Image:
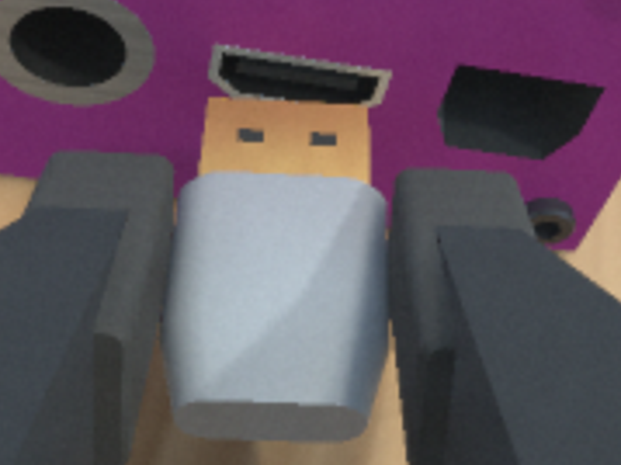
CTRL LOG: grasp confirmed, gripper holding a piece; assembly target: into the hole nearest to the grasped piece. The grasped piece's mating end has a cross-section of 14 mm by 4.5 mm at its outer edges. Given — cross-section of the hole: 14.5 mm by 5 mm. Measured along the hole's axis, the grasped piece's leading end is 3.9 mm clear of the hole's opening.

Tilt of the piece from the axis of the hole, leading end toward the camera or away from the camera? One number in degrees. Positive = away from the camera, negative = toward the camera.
0

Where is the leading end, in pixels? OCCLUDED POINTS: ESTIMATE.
(287, 116)

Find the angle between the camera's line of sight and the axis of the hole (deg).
48

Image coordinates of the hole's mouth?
(297, 82)

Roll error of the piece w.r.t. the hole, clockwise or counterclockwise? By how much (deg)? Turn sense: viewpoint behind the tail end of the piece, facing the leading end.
8 degrees counterclockwise

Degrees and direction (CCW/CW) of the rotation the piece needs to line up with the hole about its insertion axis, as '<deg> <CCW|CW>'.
8 CW

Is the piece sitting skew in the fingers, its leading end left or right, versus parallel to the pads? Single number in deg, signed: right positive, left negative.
0

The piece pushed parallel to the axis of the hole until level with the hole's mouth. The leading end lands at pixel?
(289, 83)

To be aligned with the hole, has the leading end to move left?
No

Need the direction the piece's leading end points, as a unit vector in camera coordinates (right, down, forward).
[0.00, -0.66, 0.75]

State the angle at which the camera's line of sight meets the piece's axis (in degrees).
49
